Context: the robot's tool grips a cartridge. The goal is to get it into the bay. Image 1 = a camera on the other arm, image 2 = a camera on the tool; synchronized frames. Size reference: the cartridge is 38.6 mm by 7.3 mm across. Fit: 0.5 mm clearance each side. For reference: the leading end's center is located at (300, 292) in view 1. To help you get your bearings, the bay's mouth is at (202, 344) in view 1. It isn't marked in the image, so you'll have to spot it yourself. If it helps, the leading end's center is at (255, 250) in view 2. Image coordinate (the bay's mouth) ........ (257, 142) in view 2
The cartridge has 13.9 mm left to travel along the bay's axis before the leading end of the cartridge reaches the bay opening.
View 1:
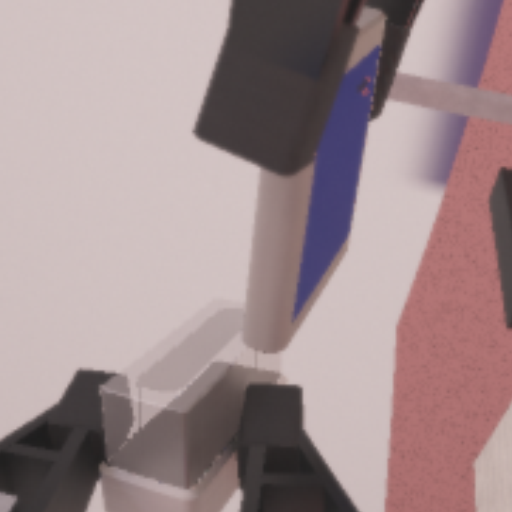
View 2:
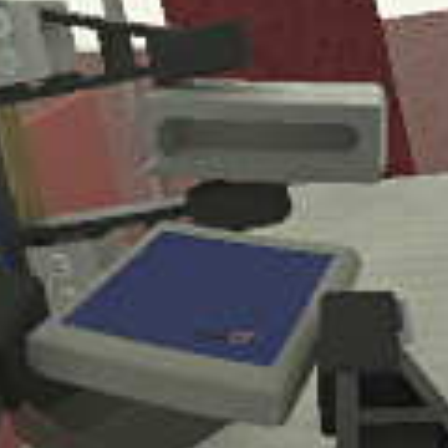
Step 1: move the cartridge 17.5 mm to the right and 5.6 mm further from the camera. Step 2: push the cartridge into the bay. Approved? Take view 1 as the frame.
No. That move goes the wrong way. Swing the cartridge's back end 4.4° to the left and 14.2° further from the camera, pivoting on its leading end. Move the cartridge 17.5 mm to the left and 5.6 mm further from the camera. Then slide it straight in.
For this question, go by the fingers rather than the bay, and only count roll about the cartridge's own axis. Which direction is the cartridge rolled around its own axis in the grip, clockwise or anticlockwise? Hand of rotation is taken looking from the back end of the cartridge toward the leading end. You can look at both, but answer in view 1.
clockwise
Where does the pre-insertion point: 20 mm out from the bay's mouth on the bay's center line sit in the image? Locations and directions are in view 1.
(202, 247)
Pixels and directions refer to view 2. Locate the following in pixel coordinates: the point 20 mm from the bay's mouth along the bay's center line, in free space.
(245, 159)
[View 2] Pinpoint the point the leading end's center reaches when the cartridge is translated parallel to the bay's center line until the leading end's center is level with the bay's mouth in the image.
(262, 232)
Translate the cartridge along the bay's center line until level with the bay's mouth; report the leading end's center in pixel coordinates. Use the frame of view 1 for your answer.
(298, 360)
